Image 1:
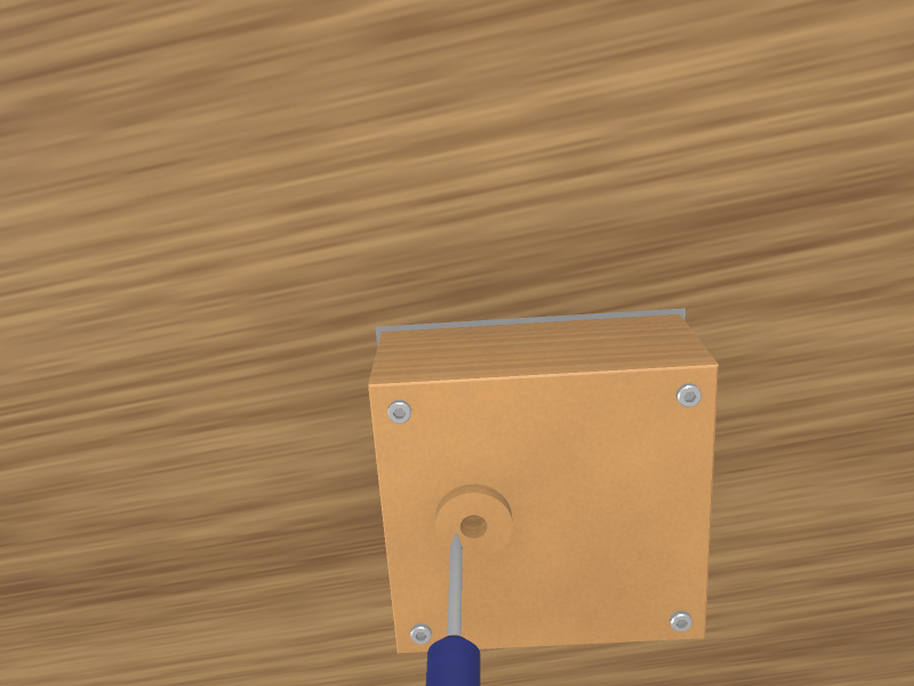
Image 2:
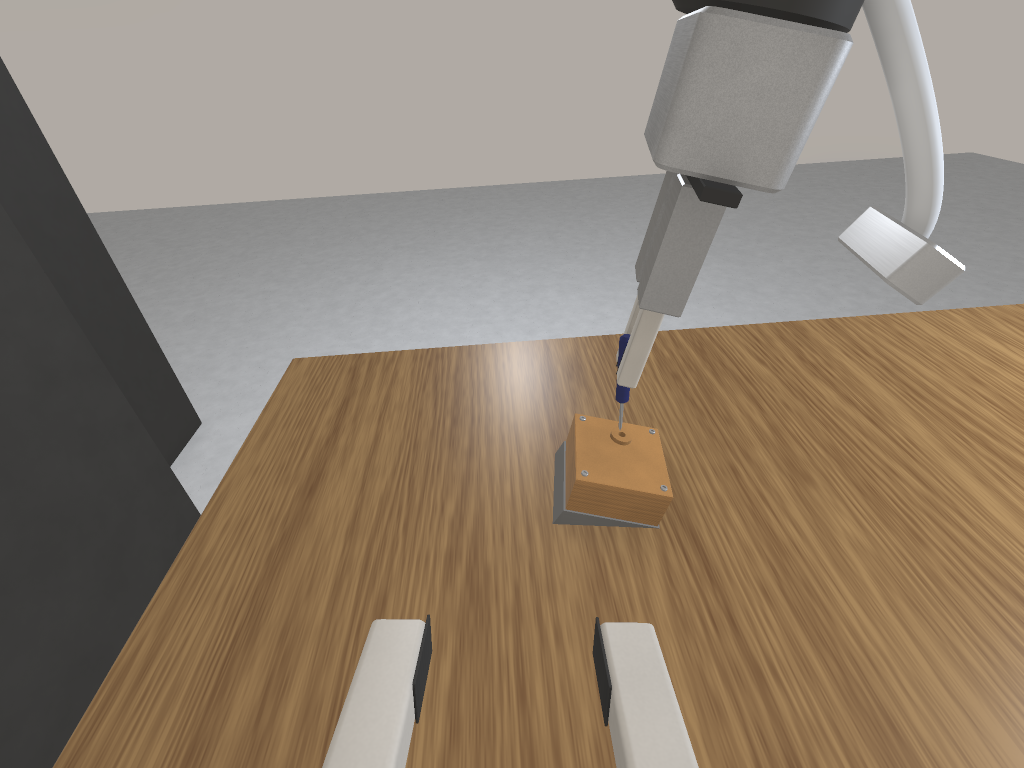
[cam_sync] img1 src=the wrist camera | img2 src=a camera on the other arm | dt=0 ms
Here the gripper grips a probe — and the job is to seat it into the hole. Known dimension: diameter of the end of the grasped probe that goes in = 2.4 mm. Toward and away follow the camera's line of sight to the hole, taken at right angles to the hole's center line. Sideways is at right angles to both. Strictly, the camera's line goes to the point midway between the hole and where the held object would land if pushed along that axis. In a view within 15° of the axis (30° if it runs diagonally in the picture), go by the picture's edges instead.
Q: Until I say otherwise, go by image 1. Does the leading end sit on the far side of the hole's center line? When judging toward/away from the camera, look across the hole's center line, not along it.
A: Yes
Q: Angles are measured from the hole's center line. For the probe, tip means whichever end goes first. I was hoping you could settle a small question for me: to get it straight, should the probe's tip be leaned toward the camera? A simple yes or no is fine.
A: No
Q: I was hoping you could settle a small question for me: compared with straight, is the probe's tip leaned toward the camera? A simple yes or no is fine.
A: Yes
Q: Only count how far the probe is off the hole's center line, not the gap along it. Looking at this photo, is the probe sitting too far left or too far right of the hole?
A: It's sitting too far left.
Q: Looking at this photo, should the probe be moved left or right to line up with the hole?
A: It should be moved right.
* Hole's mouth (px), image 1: (473,526)
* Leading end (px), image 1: (456,533)
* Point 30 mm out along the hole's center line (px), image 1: (476,630)
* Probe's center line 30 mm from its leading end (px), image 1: (453,669)
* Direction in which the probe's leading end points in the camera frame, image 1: [0.02, -0.55, 0.83]
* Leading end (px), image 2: (619,430)
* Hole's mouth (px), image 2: (621,434)
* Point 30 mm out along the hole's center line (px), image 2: (635,401)
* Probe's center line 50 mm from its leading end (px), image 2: (624,370)
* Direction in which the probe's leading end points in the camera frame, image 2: [0.06, 0.83, 0.55]
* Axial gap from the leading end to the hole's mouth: 0 mm
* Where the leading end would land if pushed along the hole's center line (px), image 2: (619,430)
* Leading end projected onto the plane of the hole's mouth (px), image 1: (456,533)
